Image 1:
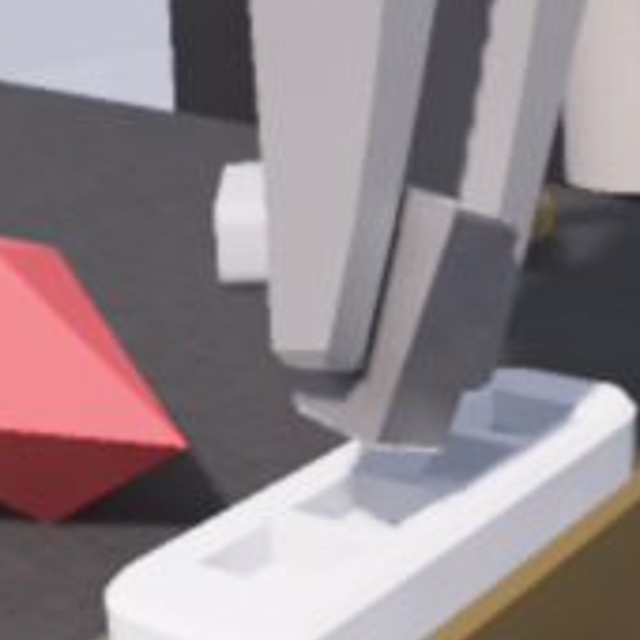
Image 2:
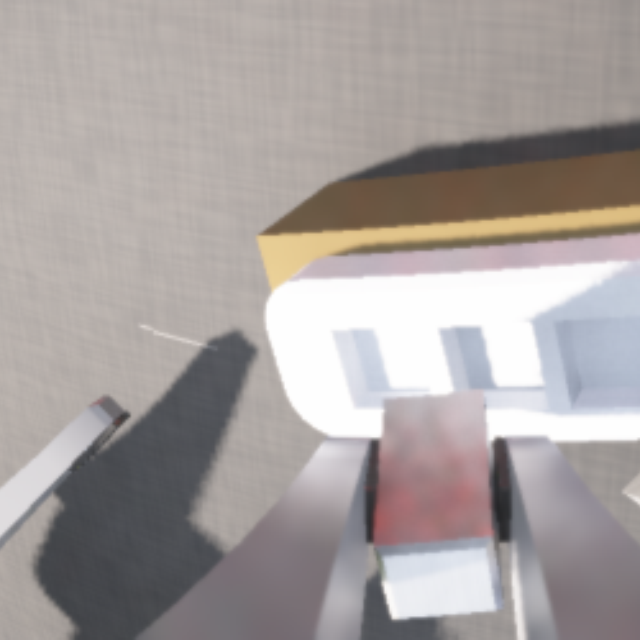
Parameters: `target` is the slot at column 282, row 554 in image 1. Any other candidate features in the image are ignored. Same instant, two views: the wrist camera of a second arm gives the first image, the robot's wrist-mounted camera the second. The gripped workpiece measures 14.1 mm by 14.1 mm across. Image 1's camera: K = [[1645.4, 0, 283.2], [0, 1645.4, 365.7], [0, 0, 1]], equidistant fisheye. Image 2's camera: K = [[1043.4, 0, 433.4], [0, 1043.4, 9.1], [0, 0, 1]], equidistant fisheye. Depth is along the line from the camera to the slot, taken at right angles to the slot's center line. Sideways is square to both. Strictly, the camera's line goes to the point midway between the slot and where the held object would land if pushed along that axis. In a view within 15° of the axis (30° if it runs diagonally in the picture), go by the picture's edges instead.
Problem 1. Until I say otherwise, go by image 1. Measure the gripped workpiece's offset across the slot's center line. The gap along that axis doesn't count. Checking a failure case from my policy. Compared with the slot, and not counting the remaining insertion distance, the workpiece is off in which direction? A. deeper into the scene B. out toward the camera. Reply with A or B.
A
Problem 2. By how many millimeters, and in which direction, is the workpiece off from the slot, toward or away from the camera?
9.4 mm away from the camera
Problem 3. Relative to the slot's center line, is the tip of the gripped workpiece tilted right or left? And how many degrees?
20 deg left
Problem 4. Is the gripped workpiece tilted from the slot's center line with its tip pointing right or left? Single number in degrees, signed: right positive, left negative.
-20
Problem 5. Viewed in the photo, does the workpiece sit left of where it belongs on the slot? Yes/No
No
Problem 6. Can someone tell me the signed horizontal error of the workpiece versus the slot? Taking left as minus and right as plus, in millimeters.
+10.8 mm
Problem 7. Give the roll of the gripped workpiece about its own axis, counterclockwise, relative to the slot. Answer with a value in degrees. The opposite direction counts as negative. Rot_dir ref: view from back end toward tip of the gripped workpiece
-7
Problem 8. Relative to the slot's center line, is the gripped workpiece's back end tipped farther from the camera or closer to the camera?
Farther
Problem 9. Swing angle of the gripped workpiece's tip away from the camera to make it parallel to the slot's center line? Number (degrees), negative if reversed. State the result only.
+10
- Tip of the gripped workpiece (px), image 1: (365, 432)
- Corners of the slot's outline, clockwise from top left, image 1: (195, 563), (271, 519), (368, 546), (294, 594)
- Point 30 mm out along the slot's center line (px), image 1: (271, 320)
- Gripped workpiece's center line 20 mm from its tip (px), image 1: (418, 280)
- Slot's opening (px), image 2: (382, 369)
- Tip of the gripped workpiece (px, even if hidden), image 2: (439, 426)
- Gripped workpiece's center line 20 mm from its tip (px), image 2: (440, 525)
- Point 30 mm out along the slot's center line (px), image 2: (291, 473)
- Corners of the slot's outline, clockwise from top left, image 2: (329, 328), (414, 326), (436, 410), (352, 409)
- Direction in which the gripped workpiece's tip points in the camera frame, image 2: [0.00, -0.31, 0.95]
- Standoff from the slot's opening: 11.9 mm
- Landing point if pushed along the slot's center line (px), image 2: (468, 385)
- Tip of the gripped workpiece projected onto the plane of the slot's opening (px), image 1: (367, 519)
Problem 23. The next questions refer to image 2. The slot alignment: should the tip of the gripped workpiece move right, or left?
Left
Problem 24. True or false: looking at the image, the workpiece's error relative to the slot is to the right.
True
